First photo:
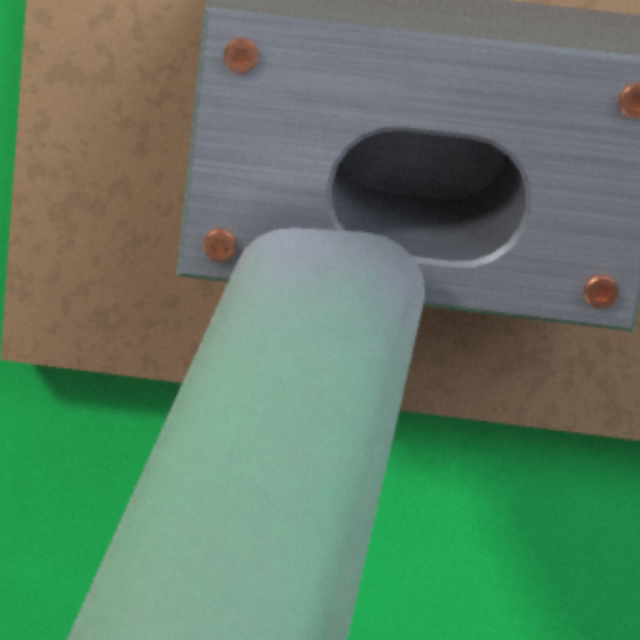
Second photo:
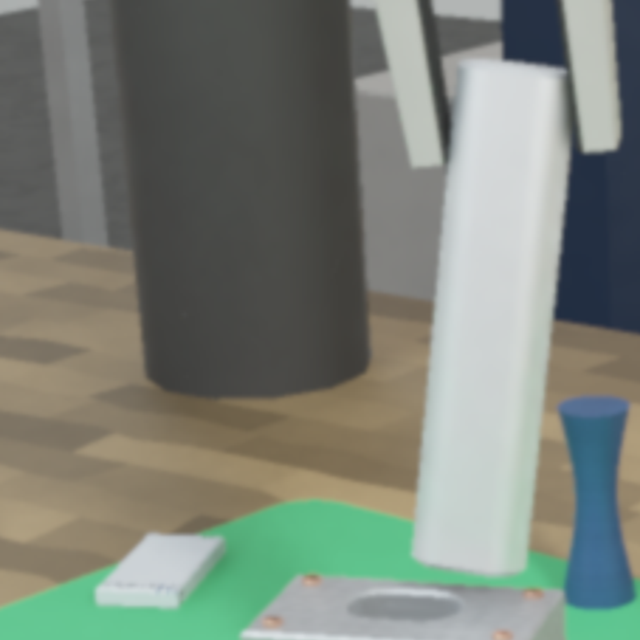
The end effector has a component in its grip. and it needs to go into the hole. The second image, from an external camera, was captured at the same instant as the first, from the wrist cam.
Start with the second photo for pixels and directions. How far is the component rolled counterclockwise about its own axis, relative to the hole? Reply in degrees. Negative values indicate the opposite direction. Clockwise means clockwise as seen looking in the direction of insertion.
6
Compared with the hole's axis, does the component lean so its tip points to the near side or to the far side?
near side
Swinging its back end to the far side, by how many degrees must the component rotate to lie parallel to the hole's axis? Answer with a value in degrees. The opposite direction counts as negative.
-6
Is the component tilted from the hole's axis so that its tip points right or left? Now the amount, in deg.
8° left
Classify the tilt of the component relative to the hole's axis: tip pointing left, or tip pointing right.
left
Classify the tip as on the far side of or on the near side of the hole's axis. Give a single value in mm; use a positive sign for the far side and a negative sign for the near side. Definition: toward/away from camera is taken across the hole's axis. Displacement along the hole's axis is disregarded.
7.6
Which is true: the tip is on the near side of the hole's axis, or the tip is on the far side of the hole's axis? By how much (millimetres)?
7.6 mm to the far side
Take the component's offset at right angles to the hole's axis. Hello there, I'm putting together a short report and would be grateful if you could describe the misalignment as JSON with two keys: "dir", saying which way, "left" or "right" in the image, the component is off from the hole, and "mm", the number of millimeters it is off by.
{"dir": "right", "mm": 14.5}
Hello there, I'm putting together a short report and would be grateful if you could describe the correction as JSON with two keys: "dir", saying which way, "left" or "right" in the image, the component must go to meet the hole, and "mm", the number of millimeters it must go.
{"dir": "left", "mm": 14.5}
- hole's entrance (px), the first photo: (428, 198)
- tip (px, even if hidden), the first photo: (329, 283)
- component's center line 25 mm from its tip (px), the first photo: (300, 369)
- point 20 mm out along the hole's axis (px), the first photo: (434, 241)
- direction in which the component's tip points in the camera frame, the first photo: [0.22, -0.44, 0.87]
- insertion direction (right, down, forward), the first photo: [0.10, -0.33, 0.94]
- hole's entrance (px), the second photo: (403, 604)
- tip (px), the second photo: (468, 565)
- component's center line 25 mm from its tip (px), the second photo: (479, 454)
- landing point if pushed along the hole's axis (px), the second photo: (469, 589)
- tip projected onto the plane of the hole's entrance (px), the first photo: (330, 271)
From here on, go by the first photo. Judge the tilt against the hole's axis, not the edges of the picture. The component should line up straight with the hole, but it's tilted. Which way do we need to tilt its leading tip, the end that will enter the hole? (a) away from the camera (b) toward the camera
a
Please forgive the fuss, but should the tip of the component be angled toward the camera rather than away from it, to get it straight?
No
